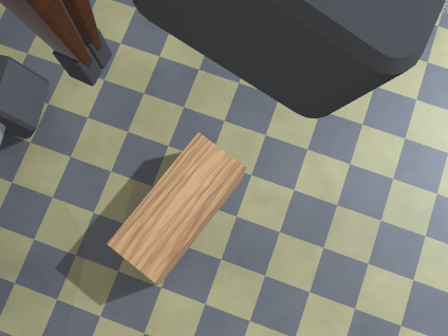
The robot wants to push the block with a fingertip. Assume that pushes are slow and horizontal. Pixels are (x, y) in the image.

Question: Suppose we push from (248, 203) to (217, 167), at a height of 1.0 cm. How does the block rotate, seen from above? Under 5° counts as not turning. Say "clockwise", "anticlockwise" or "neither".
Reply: anticlockwise
